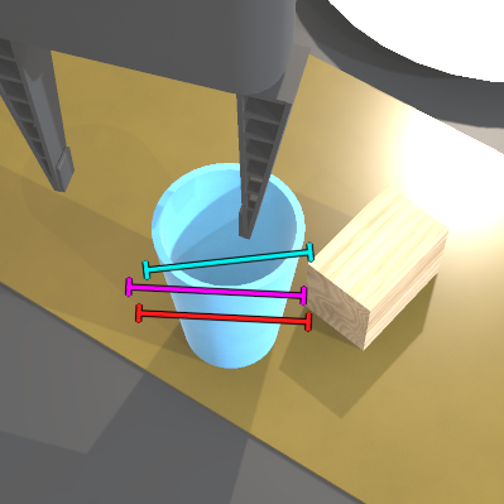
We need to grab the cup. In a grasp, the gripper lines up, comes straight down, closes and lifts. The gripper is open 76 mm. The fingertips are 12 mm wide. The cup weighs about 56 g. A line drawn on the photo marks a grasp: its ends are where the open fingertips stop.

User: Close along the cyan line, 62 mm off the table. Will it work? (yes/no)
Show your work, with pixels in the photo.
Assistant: Open fingertips: (146, 270) and (310, 252)
Way in: clear.
The fingers overlap it by 33 mm from their tips.
Width at the pads: 63 mm
Once gripped, the pads press on it about 5° from head-on.
Weight: about 56 g
Center of mass: (230, 281), 2 mm horizontally from the middle of where it's gripped
The pads can hold that.
Answer: yes
